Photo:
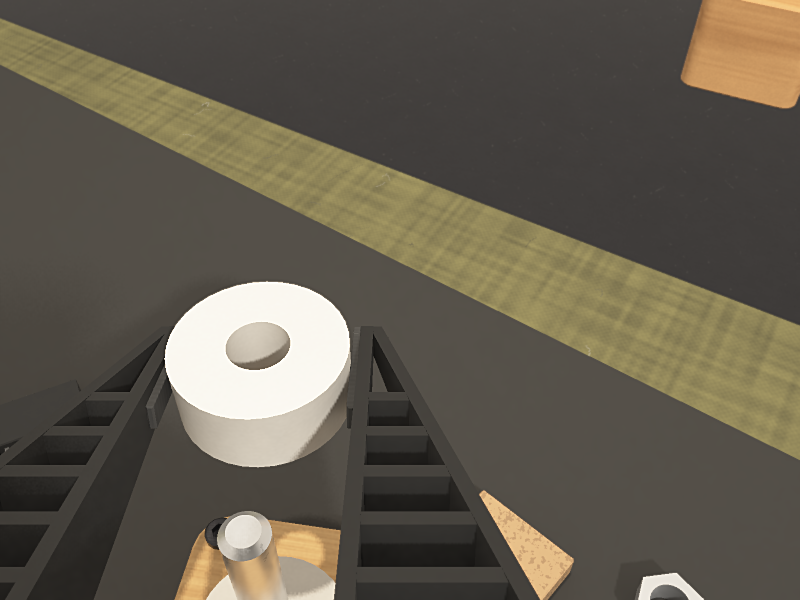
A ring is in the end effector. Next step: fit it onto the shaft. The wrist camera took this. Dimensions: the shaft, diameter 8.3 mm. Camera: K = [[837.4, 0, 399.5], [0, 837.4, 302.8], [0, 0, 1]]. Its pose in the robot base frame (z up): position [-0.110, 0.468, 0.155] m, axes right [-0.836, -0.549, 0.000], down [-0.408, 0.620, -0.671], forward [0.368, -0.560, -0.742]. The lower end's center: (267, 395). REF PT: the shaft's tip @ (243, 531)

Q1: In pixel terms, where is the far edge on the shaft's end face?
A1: (239, 515)
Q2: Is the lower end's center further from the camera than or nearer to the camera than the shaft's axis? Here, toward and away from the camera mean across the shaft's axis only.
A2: further
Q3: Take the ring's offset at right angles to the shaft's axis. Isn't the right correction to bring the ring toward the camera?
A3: Yes
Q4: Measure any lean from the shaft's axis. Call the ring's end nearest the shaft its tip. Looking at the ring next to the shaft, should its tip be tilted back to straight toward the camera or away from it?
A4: Its tip should be tilted back away from the camera.
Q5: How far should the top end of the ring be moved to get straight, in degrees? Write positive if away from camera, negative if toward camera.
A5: -2.4°
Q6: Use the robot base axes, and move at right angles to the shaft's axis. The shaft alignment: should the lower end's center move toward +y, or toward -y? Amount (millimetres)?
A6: 20.3 mm +y
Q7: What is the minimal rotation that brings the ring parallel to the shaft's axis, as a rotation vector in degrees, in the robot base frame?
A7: [-2, -1, 0]
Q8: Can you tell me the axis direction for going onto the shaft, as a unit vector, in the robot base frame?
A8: [0.00, 0.00, -1.00]
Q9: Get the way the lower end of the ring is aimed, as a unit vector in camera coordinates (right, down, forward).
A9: [0.00, 0.70, 0.71]
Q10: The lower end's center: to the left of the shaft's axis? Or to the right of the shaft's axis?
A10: right
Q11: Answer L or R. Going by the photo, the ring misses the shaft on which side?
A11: R
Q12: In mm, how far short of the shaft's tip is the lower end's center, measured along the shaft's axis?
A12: 2.9 mm
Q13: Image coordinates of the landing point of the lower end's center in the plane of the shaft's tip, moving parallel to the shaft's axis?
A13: (269, 405)
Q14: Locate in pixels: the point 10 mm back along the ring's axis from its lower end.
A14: (260, 356)
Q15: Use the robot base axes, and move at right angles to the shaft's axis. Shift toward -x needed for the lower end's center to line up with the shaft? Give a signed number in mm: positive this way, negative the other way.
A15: 11.5
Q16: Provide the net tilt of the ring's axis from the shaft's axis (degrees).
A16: 2.5
